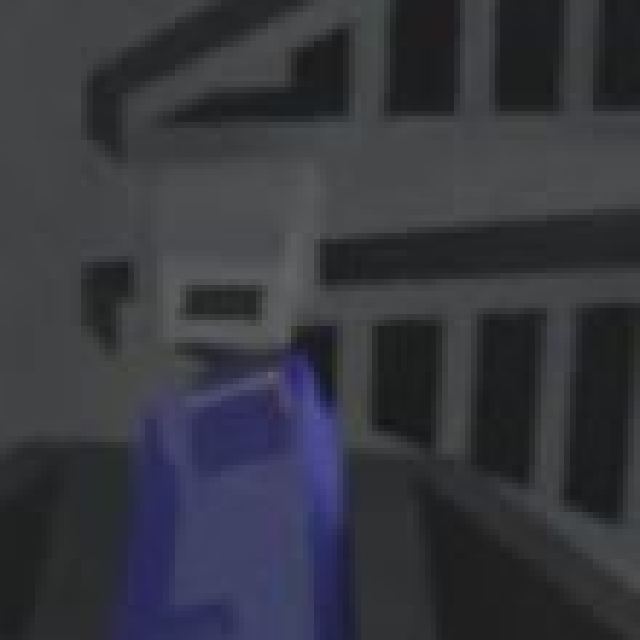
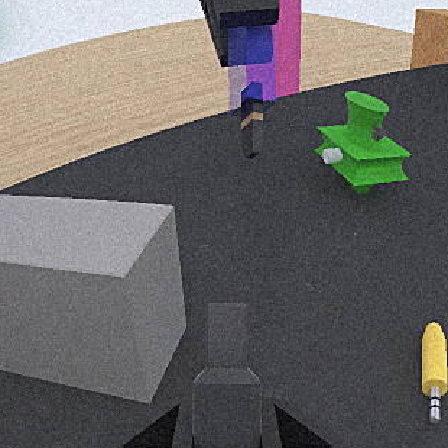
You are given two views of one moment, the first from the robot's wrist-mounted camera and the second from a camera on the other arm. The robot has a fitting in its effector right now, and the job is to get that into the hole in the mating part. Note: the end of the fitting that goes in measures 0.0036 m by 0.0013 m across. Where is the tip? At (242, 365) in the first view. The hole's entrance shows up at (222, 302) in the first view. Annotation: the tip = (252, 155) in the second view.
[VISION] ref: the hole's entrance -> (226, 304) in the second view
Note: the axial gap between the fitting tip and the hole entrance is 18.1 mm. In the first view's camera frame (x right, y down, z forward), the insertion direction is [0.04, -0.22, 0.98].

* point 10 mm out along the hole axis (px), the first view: (217, 370)
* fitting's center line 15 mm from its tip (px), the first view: (237, 510)
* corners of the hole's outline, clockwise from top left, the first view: (181, 283), (263, 286), (262, 321), (180, 319)
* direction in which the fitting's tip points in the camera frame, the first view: [0.04, -0.22, 0.98]
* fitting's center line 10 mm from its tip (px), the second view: (251, 83)
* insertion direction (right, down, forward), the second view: [0.00, 1.00, 0.01]
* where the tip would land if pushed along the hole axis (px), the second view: (253, 303)
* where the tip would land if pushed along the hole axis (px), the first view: (246, 243)
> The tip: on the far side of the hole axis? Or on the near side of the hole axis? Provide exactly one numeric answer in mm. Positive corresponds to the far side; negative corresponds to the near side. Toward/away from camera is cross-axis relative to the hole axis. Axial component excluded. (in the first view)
-3.2
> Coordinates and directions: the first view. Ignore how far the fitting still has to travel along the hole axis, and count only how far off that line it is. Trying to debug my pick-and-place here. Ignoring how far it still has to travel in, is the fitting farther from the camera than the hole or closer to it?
Closer
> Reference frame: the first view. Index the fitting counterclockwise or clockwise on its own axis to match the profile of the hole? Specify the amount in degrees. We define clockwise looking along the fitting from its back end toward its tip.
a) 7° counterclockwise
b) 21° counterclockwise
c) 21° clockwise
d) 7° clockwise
c
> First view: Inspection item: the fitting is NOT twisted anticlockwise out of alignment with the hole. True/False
False
